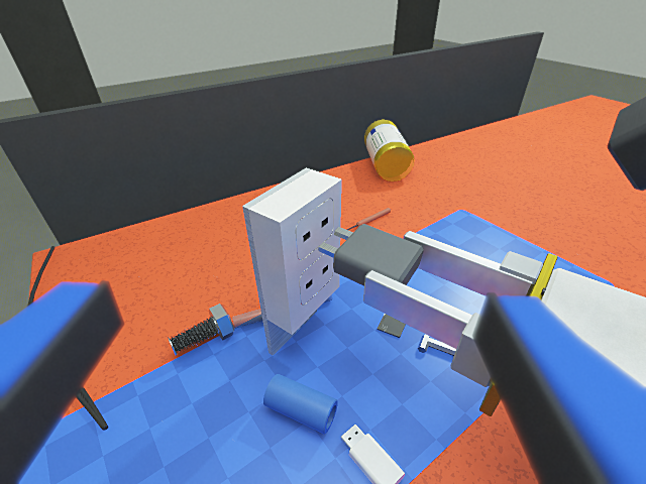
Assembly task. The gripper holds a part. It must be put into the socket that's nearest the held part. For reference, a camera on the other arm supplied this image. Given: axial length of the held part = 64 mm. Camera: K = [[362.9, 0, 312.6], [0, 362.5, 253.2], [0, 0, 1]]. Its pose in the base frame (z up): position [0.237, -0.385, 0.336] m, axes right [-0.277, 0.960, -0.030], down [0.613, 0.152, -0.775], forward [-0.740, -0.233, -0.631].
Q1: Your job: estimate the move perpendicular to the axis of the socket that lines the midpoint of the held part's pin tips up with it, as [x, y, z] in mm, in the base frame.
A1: [-0.9, 0.3, 2.6]
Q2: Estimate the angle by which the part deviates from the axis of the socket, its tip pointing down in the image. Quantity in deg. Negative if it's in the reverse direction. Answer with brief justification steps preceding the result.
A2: Tip at [328, 238]
50 mm back along its center line: [391, 265]
If it were straight, that would be at [390, 264]
The difference has a component of 0.1 px down in the image
At about 1.51 px/mm, that's 0.1 / 1.51 = 0.1 mm
Its rear end leans asin(0.1 / 50) = 0° that way
=> 0
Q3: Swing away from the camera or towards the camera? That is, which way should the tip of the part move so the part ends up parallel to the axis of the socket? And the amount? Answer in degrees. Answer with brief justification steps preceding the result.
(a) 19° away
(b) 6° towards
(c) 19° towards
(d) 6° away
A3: Tip at [328, 238]
50 mm back along its center line: [391, 265]
If it were straight, that would be at [390, 264]
The difference has a component of 2.2 px away from the camera
At about 0.46 px/mm, that's 2.2 / 0.46 = 4.8 mm
Its rear end leans asin(4.8 / 50) = 6° that way, so its tip points towards the camera
=> d
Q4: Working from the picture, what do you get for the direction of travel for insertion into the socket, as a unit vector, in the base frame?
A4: [-0.37, -0.93, 0.00]
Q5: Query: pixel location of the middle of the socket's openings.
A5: [315, 229]
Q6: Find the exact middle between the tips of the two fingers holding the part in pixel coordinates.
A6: [385, 264]
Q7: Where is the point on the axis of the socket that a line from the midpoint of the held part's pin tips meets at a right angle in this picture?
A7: [329, 234]
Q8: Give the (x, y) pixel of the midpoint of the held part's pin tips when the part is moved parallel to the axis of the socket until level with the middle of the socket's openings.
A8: [315, 232]
